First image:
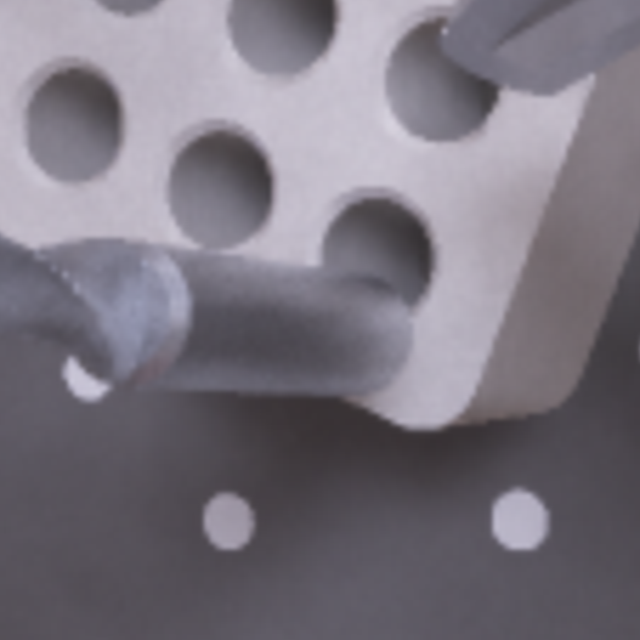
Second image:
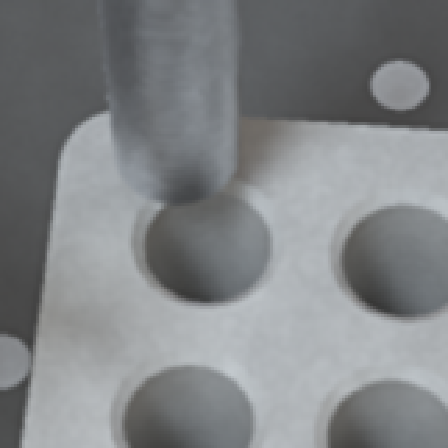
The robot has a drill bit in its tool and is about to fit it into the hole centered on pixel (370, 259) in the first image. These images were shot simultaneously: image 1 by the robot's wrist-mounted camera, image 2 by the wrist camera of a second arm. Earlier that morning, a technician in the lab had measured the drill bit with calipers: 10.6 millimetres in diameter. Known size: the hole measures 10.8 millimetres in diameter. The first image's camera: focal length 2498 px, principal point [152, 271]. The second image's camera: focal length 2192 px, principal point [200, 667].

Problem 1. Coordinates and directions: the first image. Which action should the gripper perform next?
Tilt the drill bit's back end 3° toward the bottom of the picture, pivoting on its leading end. Shift the drill bit 7 mm toward the top of the picture. Then guide it straight in.
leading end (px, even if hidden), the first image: [361, 335]
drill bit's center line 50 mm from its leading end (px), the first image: [63, 307]
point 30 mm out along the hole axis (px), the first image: [209, 257]
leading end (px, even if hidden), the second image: [176, 154]
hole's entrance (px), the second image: [207, 239]
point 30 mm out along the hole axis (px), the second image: [200, 17]
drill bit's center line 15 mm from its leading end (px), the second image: [172, 55]
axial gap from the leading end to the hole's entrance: 3 mm
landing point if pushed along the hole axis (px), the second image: [178, 177]
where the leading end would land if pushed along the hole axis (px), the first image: [377, 334]
